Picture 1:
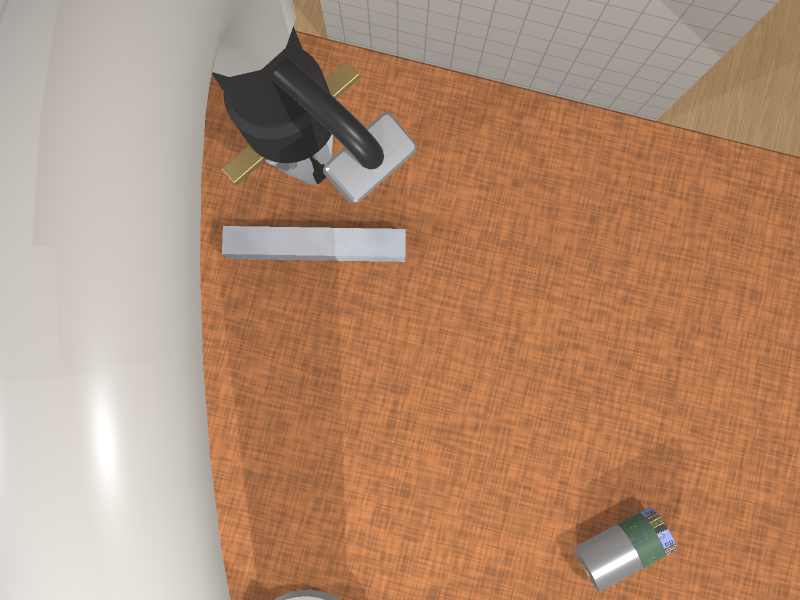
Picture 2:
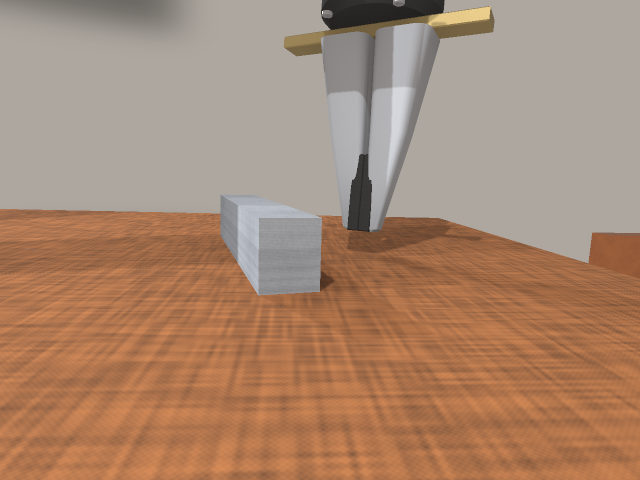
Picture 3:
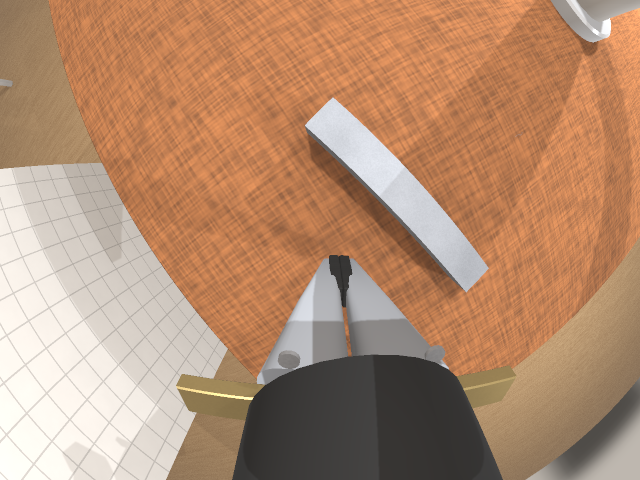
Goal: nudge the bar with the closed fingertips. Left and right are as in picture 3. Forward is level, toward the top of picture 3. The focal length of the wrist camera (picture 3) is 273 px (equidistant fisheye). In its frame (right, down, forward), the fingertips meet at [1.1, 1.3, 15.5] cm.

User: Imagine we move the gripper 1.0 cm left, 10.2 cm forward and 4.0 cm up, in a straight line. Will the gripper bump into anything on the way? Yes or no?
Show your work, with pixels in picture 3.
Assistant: Path of the gripper's tip: [338, 263] to [321, 52]
Height above the table: 1.1 cm to 5.1 cm
Nothing is in the way.
Answer: No

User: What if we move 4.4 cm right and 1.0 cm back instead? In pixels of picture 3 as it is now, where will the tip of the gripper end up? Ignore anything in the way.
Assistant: [411, 278]
